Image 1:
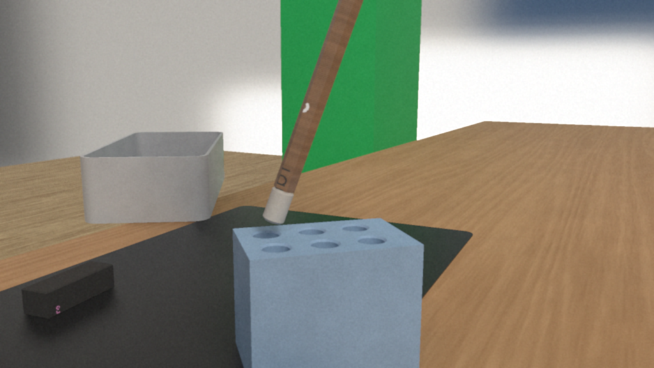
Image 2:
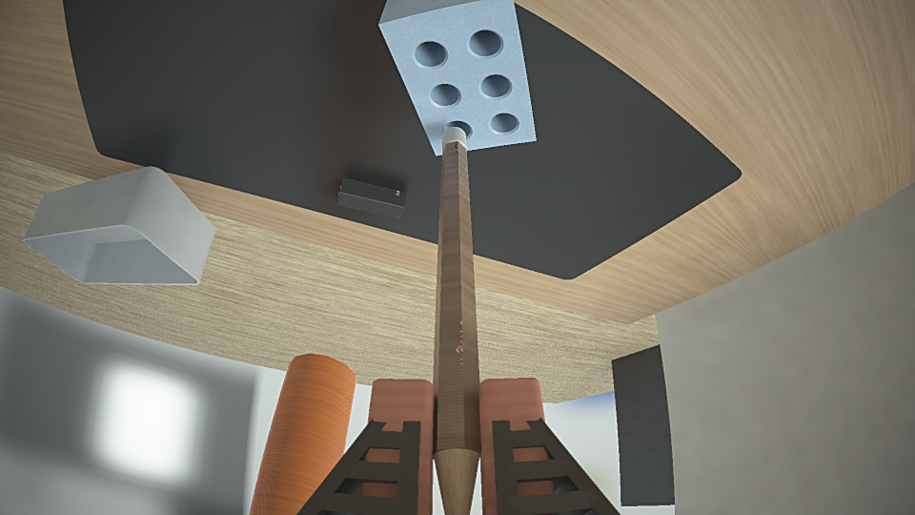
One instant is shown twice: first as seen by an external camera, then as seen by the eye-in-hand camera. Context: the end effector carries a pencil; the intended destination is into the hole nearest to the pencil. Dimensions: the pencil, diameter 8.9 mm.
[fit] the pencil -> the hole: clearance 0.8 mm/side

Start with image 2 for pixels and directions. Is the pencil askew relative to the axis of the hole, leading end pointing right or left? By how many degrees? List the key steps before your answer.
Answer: Leading end at (454, 136)
50 mm back along its center line: (454, 209)
If it were straight, that would be at (451, 248)
The difference has a component of 2.2 px right
At about 3.36 px/mm, that's 2.2 / 3.36 = 0.7 mm
Its rear end leans asin(0.7 / 50) = 1° that way, so its leading end points left
Answer: Left, 1°
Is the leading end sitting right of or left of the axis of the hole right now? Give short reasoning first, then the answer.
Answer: Leading end at (454, 136), hole at (457, 131)
Gap along the axis ≈ 5.2 mm
Pushed straight in, it lands at (454, 127)
Its miss has a component of 2.8 px left
Scale that way ≈ 2.53 px/mm
Offset = 2.8 / 2.53 = 1.1 mm
Answer: Left
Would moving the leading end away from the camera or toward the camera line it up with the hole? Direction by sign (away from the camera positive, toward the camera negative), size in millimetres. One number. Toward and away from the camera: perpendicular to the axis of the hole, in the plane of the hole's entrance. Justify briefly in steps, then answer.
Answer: Image 2: leading end at (454, 136), hole at (457, 131)
Image 1: leading end at (272, 220), hole at (266, 234)
Let g be the gap along the axis, d the offset away from image 2's camera, and s the offset to the right in image 2
s ≈ -1.1 mm
In image 2 it looks 1.7 mm out along the axis: 0.69 g + 0.73 d = 1.7
In image 1 it looks 5.3 mm out along the axis: 0.96 g + 0.02 d - 0.27 s = 5.3
Solving: g = 5.3 mm, d = -2.6 mm
Answer: 2.6
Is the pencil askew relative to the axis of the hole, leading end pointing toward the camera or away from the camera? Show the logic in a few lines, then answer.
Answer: If it were straight, the pencil would be seen about 44° from end-on
It's seen about 24° from end-on
Its rear end leans 44 - 24 = 20° toward the camera, so its leading end points away from the camera
Answer: Away
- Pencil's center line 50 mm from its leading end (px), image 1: (314, 102)
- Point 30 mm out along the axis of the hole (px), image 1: (264, 159)
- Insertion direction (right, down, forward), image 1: [0.00, 0.98, 0.19]
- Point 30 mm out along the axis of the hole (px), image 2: (456, 190)
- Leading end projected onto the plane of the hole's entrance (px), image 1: (272, 233)
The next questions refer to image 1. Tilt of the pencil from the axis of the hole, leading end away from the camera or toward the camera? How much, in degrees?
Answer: Away, 2°
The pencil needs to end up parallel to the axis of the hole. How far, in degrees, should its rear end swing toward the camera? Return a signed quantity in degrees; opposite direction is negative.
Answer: -2
